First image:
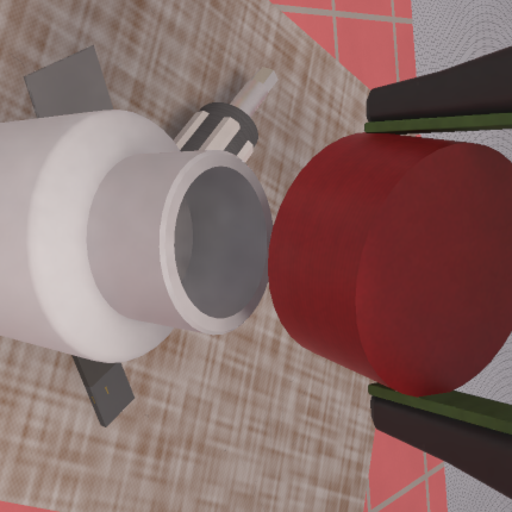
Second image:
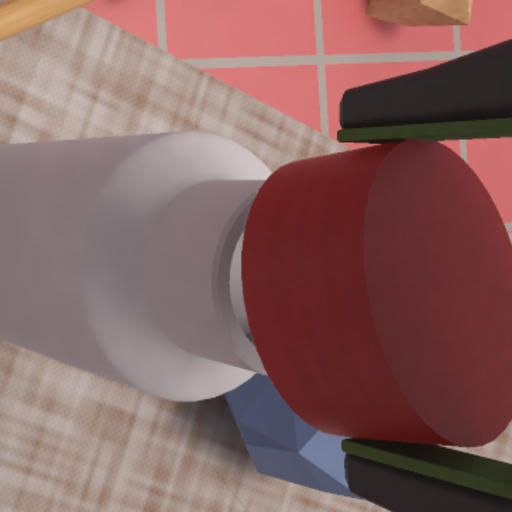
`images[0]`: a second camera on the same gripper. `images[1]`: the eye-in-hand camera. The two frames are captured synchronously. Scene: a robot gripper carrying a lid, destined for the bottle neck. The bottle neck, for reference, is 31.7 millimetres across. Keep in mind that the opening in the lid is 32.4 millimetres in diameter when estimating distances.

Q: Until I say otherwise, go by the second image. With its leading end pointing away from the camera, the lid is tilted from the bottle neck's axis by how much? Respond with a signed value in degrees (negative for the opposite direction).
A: -11
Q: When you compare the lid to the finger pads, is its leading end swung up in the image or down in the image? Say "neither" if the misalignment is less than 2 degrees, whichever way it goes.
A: Down
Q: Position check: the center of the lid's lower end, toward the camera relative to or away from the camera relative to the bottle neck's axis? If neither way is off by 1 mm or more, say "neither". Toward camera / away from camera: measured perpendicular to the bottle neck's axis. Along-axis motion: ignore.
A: Toward
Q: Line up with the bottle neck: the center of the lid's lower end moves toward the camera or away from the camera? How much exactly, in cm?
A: Away, 1.1 cm
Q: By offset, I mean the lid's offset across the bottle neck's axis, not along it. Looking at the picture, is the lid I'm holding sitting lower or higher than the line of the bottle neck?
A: lower
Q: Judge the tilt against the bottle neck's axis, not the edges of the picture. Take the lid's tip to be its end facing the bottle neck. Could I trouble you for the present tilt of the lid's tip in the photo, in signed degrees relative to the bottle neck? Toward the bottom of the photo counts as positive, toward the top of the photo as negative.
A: +12°
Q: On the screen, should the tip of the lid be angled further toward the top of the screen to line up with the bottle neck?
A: Yes
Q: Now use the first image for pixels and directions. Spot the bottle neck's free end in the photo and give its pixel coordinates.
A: [223, 241]
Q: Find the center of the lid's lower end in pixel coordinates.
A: [355, 245]
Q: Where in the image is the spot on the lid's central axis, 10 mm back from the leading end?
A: [415, 262]
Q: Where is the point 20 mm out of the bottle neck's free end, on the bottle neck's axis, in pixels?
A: [342, 250]
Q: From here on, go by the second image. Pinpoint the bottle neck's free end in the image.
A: [295, 279]
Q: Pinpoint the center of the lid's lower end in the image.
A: [326, 294]
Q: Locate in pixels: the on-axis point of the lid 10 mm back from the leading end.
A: [404, 289]
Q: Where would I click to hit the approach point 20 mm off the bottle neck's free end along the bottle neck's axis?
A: [416, 296]
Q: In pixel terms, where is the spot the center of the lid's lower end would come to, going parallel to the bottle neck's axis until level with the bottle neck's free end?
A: [236, 280]
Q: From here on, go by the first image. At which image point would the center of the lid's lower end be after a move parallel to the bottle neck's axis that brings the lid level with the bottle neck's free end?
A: [262, 239]
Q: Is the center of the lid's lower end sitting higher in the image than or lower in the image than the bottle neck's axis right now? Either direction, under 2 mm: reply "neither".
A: neither
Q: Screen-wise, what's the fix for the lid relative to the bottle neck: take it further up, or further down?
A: Take it further down on the screen.
